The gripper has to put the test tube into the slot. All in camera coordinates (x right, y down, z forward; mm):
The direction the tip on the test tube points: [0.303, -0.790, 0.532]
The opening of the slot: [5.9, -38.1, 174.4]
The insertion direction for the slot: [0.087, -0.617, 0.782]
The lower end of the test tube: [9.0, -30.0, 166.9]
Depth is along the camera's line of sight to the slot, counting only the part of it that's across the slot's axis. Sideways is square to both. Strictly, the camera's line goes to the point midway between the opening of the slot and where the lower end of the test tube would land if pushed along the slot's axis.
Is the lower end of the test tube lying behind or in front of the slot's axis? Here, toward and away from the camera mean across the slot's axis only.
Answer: behind
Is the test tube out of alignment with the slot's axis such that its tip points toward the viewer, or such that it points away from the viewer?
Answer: toward
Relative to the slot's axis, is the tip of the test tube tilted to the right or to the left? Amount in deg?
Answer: right, 11.5°
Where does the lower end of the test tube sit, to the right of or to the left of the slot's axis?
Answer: right
